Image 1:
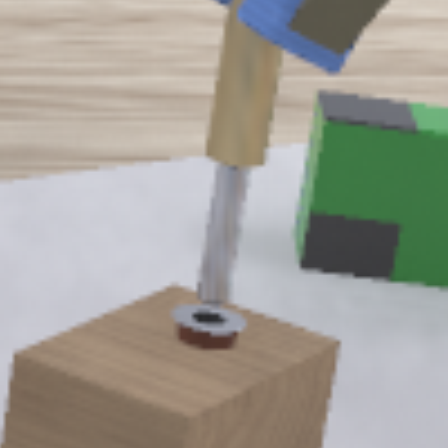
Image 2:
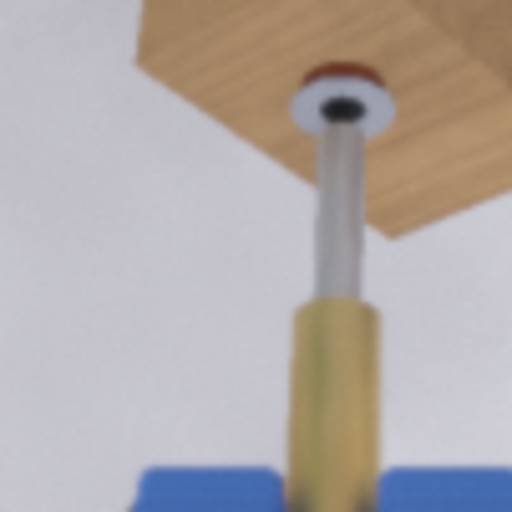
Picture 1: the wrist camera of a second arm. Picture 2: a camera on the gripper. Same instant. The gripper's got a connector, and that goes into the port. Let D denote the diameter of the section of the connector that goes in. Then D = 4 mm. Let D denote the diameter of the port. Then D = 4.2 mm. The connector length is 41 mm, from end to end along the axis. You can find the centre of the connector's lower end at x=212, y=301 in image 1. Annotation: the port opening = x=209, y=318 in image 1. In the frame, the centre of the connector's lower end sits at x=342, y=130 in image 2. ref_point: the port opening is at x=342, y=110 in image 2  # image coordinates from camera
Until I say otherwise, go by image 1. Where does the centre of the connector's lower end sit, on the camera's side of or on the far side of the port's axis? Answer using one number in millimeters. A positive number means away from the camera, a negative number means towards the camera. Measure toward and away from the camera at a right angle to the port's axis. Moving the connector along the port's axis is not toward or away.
0.0
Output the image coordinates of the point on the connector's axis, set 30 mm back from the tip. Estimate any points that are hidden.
x=250, y=58
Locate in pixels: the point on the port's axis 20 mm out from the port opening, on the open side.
x=234, y=159
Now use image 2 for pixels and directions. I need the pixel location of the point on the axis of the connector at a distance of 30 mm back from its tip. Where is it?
x=333, y=463
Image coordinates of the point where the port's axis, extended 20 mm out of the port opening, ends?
x=338, y=317
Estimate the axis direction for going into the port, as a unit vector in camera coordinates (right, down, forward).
[0.00, -0.79, 0.62]
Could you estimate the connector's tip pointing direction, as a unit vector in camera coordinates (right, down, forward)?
[0.00, -0.79, 0.62]
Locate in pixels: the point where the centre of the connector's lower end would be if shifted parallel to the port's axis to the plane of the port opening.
x=342, y=109
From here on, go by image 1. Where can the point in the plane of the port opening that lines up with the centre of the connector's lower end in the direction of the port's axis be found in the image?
x=209, y=318
